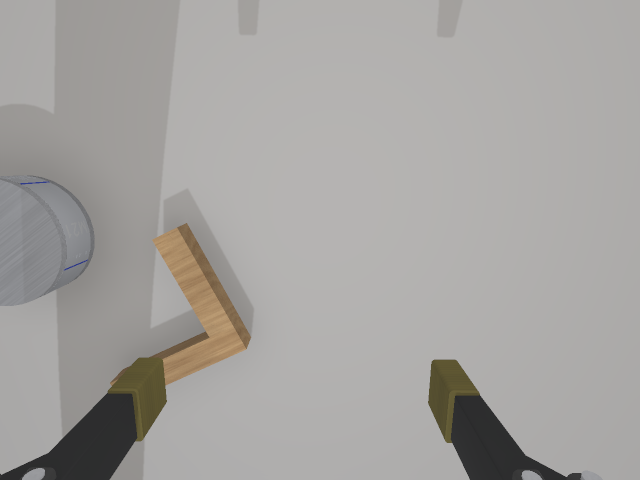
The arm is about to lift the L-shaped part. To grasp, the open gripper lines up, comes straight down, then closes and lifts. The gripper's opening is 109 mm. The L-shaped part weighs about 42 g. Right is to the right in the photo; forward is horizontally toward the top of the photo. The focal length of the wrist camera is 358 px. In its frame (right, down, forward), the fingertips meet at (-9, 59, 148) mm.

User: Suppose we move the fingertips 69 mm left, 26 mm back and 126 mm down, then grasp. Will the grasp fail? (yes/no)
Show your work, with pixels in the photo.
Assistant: Open fingertips: (147, 314) and (289, 315)
Their height above the table: 2 mm
Way in: clear.
The fingers overlap it by 17 mm from their tips.
Width at the pads: 30 mm
Once gripped, the pads press on it head-on.
Weight: about 42 g
Center of mass: (188, 326), 26 mm horizontally from the middle of where it's gripped
The pads can hold that.
Answer: no
